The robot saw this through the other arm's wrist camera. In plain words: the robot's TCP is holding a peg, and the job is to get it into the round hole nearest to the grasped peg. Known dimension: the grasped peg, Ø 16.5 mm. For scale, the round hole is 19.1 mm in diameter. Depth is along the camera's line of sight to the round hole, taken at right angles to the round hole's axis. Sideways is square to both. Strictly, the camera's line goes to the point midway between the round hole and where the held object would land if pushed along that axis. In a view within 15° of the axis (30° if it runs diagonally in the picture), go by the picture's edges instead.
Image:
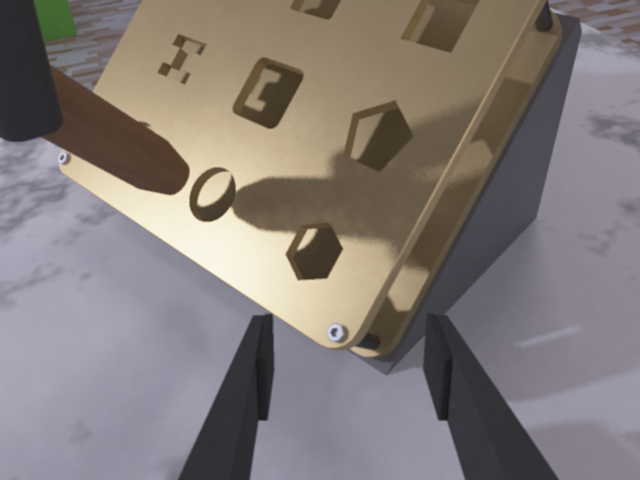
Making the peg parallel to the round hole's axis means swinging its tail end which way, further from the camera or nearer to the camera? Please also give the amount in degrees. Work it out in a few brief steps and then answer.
If it were straight, the peg would be seen about 47° from end-on
It's seen about 54° from end-on
Its tail end leans 54 - 47 = 7° further from the camera, so its leading end points nearer to the camera
=> Nearer, 7°

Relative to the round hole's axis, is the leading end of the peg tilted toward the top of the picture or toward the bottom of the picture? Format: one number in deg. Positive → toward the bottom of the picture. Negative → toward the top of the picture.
3
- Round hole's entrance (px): (211,194)
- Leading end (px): (175,178)
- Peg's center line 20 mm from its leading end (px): (123,147)
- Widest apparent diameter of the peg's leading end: 38 px
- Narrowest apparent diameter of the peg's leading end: 23 px
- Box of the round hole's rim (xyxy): [188, 166, 236, 222]
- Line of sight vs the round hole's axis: 43°
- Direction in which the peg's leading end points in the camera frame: [0.54, 0.35, 0.77]
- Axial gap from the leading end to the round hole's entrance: 17.2 mm
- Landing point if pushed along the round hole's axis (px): (211,196)
